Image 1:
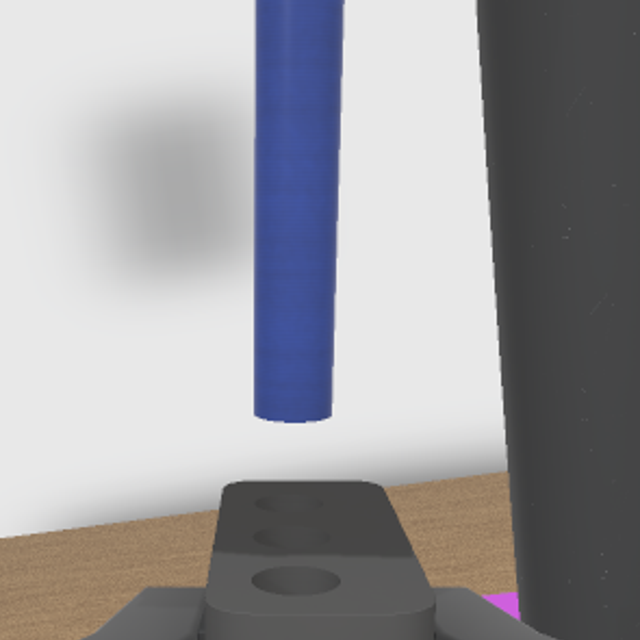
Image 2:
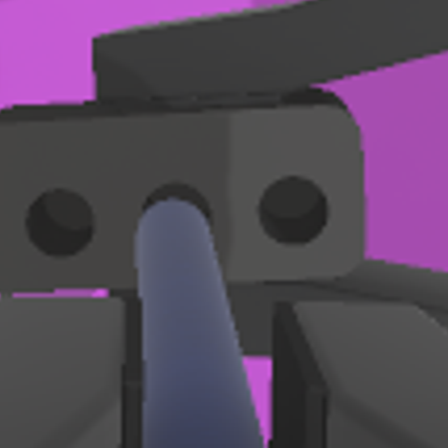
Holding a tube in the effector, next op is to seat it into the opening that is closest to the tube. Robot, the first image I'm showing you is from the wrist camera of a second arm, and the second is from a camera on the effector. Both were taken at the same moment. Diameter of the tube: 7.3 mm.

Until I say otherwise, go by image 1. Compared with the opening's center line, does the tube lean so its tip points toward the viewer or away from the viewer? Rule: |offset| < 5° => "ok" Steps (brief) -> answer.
Tip at (292, 413)
30 mm back along its center line: (298, 60)
If it were straight, that would be at (295, 63)
The difference has a component of 3.4 px toward the viewer
At about 2.08 px/mm, that's 3.4 / 2.08 = 1.6 mm
Its back end leans asin(1.6 / 30) = 3° that way, so its tip points away from the viewer
=> ok
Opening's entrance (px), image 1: (291, 536)
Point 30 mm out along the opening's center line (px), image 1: (294, 212)
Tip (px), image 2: (173, 235)
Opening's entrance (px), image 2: (176, 217)
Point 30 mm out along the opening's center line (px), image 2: (165, 266)
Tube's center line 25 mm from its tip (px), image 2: (178, 278)
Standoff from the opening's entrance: 12.1 mm
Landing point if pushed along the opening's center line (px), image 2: (177, 217)
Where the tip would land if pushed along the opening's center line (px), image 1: (291, 537)
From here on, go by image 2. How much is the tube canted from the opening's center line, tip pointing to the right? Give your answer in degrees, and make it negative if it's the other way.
-3
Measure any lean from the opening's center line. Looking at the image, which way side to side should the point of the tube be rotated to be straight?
Right
